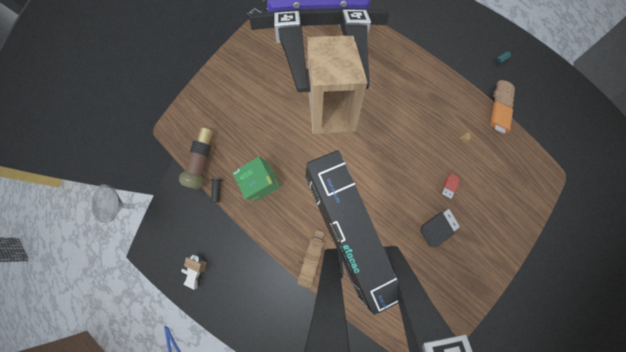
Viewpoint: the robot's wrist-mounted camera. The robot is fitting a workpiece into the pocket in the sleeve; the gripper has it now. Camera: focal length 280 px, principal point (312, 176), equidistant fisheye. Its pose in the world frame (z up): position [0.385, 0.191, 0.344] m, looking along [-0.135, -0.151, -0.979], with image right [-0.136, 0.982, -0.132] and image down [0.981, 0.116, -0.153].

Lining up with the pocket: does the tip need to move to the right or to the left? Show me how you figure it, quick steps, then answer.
Tip at (319, 164), pocket at (337, 111)
Gap along the axis ≈ 31.3 mm
Pushed straight in, it lands at (314, 112)
Its miss has a component of 23.2 px to the left
Scale that way ≈ 1.87 px/mm
Offset = 23.2 / 1.87 = 12.4 mm
Final answer: right
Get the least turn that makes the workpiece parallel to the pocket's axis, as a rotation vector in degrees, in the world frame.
[9, -15, -16]
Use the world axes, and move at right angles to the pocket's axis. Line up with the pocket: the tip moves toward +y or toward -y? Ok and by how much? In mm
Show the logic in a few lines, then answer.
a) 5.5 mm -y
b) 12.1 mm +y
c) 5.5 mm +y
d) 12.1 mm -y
Move to the right ≈ 12.4 mm, along [-0.25, 0.97, -0.04]
Move away from the viewer ≈ 1.3 mm, along [0.27, 0.03, -0.96]
y: 12.4 × 0.97 + 1.3 × 0.03 = 12.1 mm
Final answer: b
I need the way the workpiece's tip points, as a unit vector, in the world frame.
[-0.85, -0.52, 0.03]
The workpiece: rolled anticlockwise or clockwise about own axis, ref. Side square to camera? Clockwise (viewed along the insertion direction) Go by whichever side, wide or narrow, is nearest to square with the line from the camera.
clockwise
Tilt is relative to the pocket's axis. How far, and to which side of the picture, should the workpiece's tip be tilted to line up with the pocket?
17° to the right
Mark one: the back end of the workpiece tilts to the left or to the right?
right
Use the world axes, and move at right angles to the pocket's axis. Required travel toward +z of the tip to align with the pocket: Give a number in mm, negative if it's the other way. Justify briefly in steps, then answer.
Move to the right ≈ 12.4 mm, along [-0.25, 0.97, -0.04]
Move away from the viewer ≈ 1.3 mm, along [0.27, 0.03, -0.96]
z: 12.4 × -0.04 + 1.3 × -0.96 = -1.7 mm
Final answer: -1.7
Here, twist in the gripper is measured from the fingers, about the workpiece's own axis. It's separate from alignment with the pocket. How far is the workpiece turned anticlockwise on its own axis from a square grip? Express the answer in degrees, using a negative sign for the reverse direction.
-2
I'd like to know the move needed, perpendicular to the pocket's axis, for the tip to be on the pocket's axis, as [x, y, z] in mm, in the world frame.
[-2.8, 12.0, -1.7]
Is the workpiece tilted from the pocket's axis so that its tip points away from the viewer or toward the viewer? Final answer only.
toward
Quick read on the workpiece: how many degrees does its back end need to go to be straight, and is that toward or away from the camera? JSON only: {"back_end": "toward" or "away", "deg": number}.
{"back_end": "toward", "deg": 17}
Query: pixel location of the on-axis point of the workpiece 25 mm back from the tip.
(341, 212)
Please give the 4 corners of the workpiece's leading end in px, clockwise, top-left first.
(307, 162), (336, 150), (329, 166), (305, 176)
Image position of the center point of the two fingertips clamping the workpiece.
(361, 250)
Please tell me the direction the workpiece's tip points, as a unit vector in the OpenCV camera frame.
[-0.40, -0.90, 0.16]
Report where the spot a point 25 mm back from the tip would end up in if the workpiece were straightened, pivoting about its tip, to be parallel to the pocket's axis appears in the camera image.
(325, 214)
